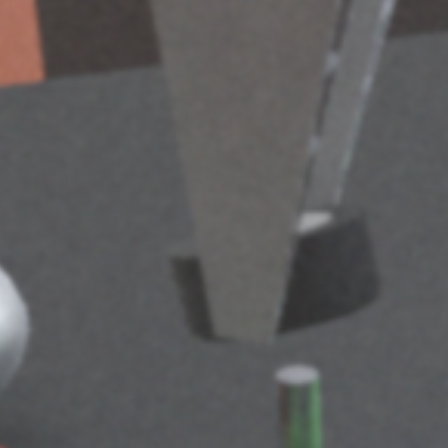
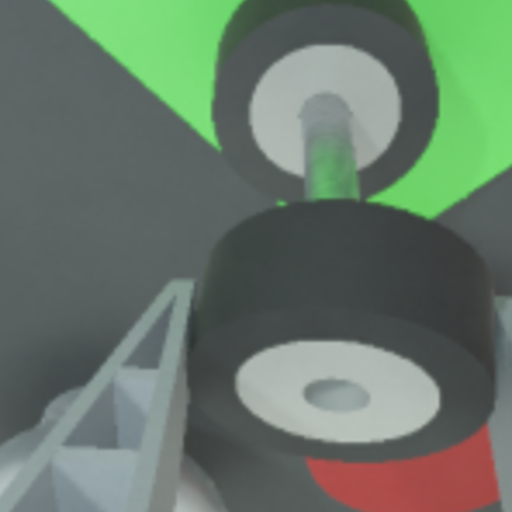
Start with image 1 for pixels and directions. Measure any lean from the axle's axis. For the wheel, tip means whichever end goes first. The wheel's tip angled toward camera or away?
toward

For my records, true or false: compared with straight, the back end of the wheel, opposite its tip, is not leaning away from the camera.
False

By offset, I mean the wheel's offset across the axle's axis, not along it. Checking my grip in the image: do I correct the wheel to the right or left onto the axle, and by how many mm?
Right, 1.1 mm

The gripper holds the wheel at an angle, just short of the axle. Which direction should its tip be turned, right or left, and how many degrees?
Left, 11 degrees

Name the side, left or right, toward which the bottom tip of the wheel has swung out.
right

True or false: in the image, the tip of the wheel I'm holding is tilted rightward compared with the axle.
True
